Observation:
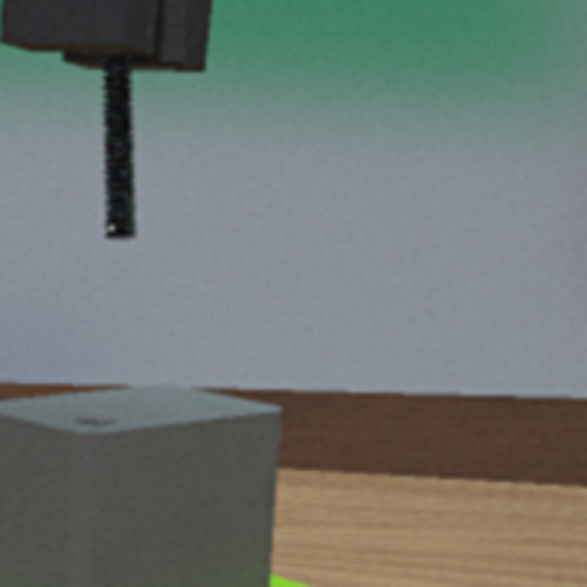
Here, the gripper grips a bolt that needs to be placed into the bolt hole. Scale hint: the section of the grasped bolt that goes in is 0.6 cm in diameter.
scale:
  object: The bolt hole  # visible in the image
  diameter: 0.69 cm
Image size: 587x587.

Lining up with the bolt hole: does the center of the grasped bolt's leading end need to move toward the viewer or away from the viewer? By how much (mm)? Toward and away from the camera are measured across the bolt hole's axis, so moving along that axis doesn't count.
Can't tell exactly from this view: probably between 2.0 mm toward and 11.0 mm away. A closer look or another angle would help.

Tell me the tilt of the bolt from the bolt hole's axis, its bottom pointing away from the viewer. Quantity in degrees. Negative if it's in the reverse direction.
5.2

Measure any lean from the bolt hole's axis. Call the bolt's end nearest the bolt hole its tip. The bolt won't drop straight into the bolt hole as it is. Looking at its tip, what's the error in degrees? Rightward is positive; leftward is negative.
+4.0°

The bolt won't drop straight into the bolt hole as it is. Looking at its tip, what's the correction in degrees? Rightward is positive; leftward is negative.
-4.0°

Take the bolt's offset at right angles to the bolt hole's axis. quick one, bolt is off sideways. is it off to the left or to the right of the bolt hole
to the right

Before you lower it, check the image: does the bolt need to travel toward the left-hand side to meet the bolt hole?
Yes

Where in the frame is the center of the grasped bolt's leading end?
(121, 237)

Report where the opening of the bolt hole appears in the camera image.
(94, 420)

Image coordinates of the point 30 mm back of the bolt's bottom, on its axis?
(117, 66)

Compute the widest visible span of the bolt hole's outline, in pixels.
38 px

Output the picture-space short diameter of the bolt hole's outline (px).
7 px

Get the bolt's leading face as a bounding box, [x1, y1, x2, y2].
[105, 235, 137, 240]

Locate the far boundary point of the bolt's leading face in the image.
(121, 235)

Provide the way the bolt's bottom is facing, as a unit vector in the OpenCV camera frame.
[0.03, 0.96, 0.27]

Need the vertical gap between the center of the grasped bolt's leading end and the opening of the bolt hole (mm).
33.6 mm

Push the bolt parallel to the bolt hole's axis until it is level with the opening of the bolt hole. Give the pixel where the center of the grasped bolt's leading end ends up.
(112, 422)

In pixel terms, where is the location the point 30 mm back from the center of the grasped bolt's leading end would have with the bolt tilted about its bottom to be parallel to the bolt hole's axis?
(128, 66)
